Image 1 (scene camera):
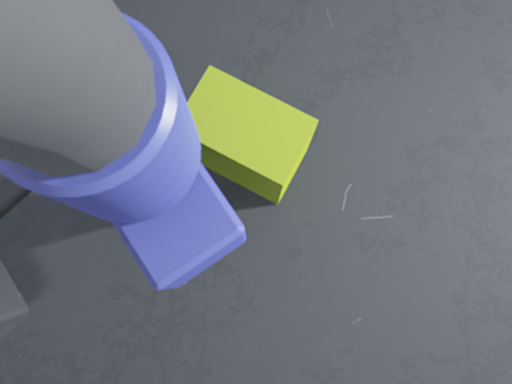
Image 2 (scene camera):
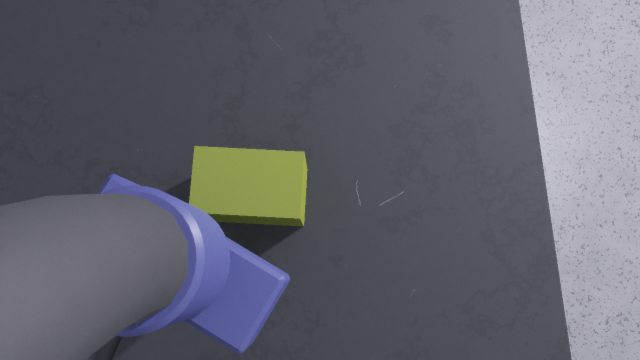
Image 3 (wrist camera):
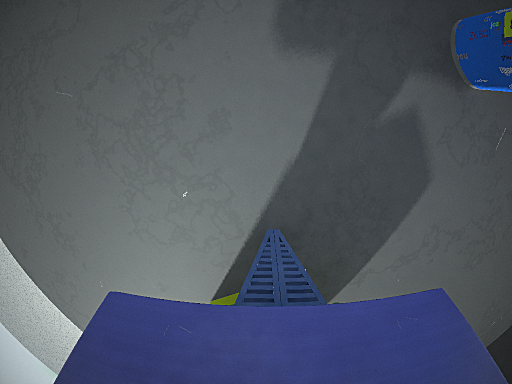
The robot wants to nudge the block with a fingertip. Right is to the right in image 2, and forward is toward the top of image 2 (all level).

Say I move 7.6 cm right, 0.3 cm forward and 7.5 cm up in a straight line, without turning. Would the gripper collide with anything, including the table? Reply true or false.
false
